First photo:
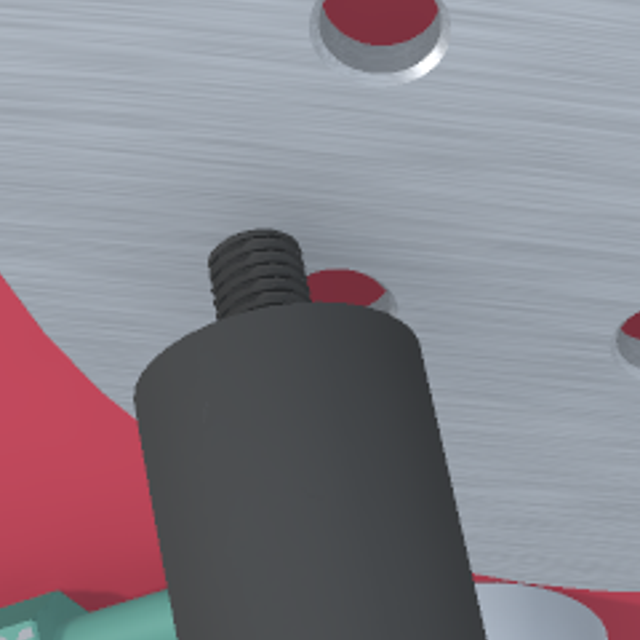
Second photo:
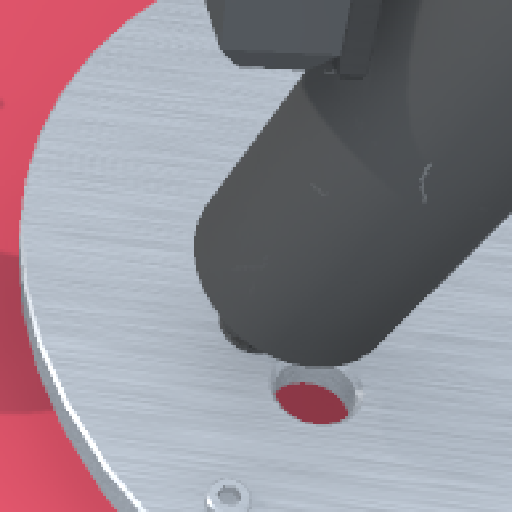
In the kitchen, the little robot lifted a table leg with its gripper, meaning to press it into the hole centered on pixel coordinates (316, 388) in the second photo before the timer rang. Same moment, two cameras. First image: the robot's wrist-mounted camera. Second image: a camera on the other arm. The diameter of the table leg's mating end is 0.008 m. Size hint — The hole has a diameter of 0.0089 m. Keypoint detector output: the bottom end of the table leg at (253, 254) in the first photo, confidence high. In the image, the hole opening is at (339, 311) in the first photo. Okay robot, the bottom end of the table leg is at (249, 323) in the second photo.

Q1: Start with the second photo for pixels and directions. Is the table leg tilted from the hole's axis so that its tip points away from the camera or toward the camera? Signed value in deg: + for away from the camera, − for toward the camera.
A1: 9

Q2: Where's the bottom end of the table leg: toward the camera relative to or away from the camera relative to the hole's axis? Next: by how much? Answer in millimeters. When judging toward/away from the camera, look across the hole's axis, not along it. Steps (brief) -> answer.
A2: The second photo: tip at (249, 323), hole at (316, 388)
The first photo: tip at (253, 254), hole at (339, 311)
Let g be the gap along the axis, d the offset away from the second photo's camera, and s the offset to the right in the second photo
s ≈ -8.9 mm
In the second photo it looks 4.6 mm out along the axis: 0.67 g + 0.74 d + 0.03 s = 4.6
In the first photo it looks -4.2 mm out along the axis: 0.72 g - 0.67 d + 0.17 s = -4.2
Solving: g = 1.3 mm, d = 5.4 mm
Answer: 5.4 mm away

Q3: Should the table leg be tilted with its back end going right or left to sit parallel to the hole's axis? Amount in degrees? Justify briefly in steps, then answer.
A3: Tip at (249, 323)
30 mm back along its center line: (386, 165)
If it were straight, that would be at (306, 101)
The difference has a component of 95.0 px right
At about 11.14 px/mm, that's 95.0 / 11.14 = 8.5 mm
Its back end leans asin(8.5 / 30) = 16° that way, so its tip points left
Answer: 16° left
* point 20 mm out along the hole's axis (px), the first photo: (328, 498)
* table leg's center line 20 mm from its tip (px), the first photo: (297, 474)
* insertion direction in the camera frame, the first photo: [0.01, -0.75, 0.66]
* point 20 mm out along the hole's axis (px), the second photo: (361, 253)
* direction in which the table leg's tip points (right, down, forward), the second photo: [-0.26, 0.37, 0.89]
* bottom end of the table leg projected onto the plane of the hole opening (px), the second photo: (247, 331)
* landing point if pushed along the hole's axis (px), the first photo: (254, 244)
